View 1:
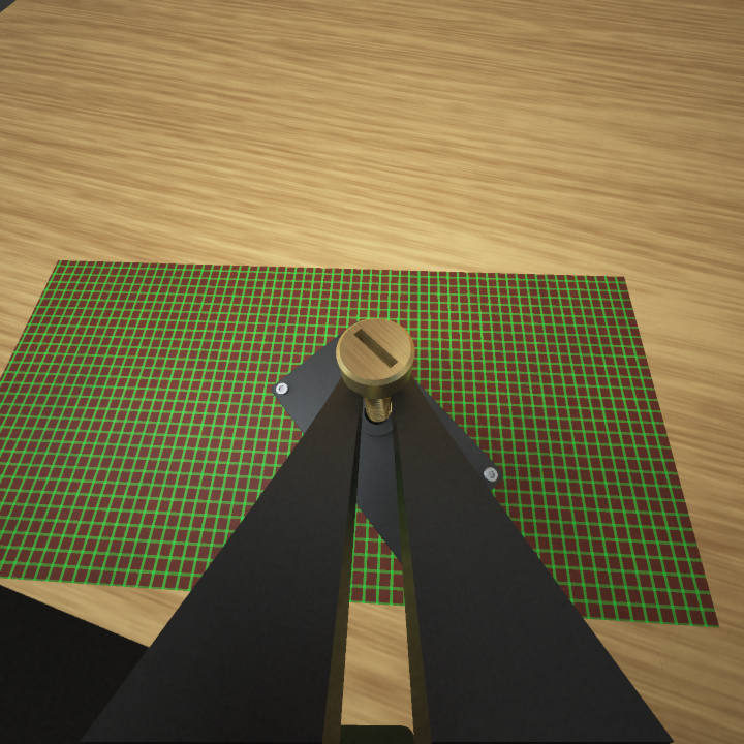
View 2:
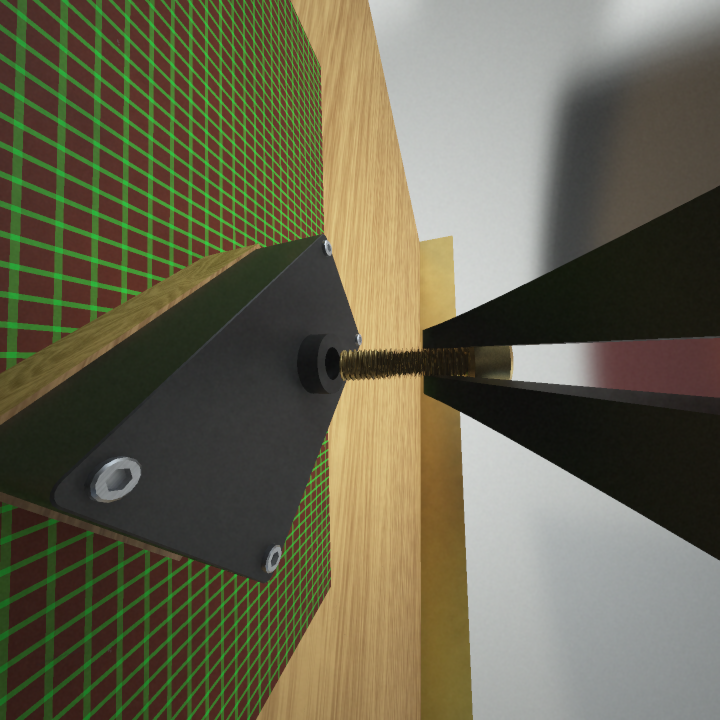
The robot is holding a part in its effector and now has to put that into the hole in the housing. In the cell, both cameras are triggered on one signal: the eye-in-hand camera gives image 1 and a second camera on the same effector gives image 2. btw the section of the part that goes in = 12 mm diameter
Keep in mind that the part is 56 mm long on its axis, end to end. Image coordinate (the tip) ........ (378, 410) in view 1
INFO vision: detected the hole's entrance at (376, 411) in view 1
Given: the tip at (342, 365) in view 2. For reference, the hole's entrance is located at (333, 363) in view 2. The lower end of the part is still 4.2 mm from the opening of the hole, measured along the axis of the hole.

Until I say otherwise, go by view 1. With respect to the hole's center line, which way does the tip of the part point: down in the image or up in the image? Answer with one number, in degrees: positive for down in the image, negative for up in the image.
+11
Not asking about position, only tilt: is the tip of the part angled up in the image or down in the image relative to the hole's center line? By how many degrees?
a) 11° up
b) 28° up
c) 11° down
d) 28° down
c
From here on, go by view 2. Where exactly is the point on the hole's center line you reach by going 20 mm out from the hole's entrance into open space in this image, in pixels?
(382, 361)
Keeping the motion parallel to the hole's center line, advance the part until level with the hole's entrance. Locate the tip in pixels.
(333, 365)
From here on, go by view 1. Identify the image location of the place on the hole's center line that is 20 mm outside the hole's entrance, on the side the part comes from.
(375, 405)
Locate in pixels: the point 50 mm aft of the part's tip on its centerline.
(375, 358)
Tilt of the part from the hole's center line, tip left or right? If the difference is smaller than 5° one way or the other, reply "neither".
neither
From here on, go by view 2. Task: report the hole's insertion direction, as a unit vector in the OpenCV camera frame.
[-0.94, 0.04, 0.34]
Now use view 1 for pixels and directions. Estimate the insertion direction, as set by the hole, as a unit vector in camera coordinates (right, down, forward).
[0.02, 0.29, 0.96]
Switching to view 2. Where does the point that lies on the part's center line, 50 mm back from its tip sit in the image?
(482, 359)
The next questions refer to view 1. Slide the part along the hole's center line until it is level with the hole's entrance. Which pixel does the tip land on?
(378, 411)
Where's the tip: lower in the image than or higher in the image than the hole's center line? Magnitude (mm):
lower, 0.1 mm
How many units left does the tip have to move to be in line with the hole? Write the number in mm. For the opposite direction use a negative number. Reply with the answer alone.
+0.9
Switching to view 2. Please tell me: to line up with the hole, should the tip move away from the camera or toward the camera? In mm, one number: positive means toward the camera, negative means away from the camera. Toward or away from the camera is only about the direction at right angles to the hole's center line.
-0.1
